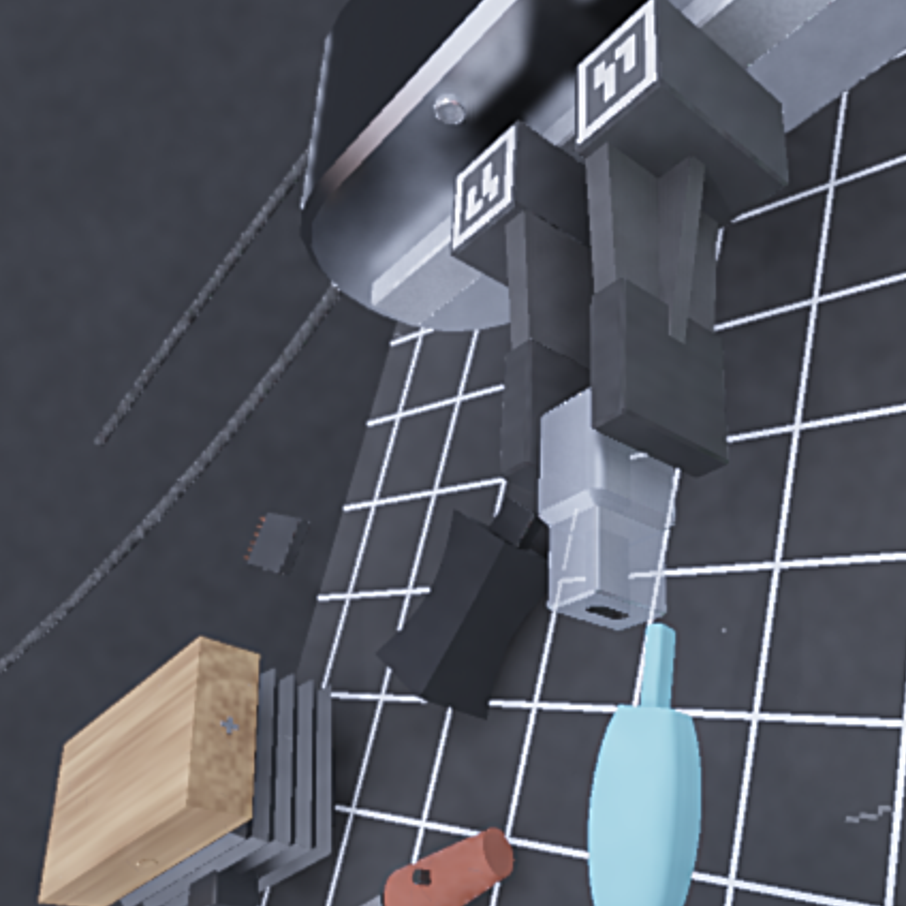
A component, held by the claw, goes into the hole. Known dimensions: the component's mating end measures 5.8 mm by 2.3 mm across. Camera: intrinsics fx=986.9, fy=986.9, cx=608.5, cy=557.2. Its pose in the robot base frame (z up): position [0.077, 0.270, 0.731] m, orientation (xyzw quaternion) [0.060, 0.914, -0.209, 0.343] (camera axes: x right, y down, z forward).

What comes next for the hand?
Swing the component's rear end 6° right and 9° toward the camera, pivoting on its tip. Twist it 25° counterclockwise, as seen from its rear end. Move the component 6.9 mm left and 0.8 mm toward the camera. Then guide it straight in.

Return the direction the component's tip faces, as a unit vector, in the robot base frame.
[-0.18, -0.98, 0.12]

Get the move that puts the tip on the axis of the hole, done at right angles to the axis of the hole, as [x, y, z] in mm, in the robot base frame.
[4.9, 0.3, 5.0]

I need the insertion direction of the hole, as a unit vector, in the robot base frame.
[0.00, -1.00, 0.06]

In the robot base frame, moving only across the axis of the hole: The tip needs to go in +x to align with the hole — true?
yes

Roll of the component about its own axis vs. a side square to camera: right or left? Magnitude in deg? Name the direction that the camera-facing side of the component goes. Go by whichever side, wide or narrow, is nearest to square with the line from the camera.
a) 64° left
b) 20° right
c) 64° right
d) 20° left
d
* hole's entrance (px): (607, 612)
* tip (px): (661, 627)
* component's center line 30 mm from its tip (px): (641, 869)
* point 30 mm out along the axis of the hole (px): (608, 854)
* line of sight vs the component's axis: 81°
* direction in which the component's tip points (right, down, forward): [0.09, -0.97, 0.23]
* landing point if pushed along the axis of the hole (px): (661, 614)
